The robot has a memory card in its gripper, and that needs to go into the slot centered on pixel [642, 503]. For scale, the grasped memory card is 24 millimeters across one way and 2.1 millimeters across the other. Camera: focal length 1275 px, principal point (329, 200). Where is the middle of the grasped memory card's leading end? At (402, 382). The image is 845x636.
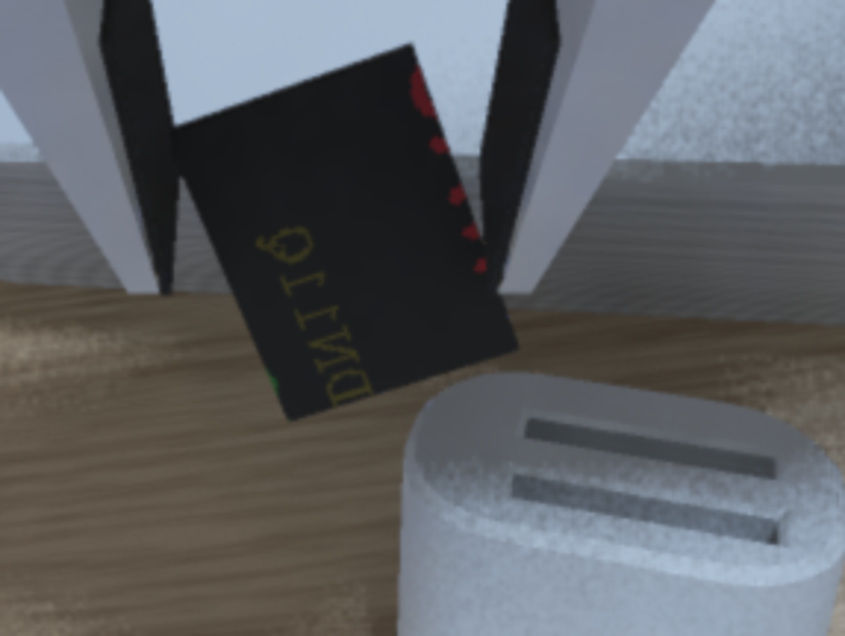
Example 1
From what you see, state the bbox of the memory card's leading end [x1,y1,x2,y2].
[288, 341, 520, 423]

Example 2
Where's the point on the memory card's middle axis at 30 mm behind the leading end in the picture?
(295, 108)

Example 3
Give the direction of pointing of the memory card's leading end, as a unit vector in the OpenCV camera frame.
[0.35, 0.88, 0.32]

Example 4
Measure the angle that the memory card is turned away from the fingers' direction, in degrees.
43.0 degrees

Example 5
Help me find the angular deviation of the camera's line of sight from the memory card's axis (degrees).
62.3 degrees

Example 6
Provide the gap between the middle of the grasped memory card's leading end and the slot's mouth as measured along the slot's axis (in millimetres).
10.7 mm

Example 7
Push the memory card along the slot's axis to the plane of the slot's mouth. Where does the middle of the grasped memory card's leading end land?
(400, 469)

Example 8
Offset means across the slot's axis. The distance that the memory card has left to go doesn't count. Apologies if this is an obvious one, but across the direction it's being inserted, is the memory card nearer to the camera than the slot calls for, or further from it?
further

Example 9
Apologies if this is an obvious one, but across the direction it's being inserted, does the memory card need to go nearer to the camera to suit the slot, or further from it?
nearer

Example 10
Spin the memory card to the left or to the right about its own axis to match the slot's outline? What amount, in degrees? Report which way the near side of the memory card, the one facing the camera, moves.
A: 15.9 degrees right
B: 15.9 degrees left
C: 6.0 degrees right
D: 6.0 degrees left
B

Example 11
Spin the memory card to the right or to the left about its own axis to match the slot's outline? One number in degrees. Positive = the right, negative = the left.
-15.9

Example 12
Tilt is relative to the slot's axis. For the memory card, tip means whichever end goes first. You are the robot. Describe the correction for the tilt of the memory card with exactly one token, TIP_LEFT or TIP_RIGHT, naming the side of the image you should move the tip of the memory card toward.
TIP_LEFT

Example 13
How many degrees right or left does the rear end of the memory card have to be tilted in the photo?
21.0° right.

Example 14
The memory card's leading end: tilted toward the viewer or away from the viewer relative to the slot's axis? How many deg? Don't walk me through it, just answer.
Toward, 2.3 degrees
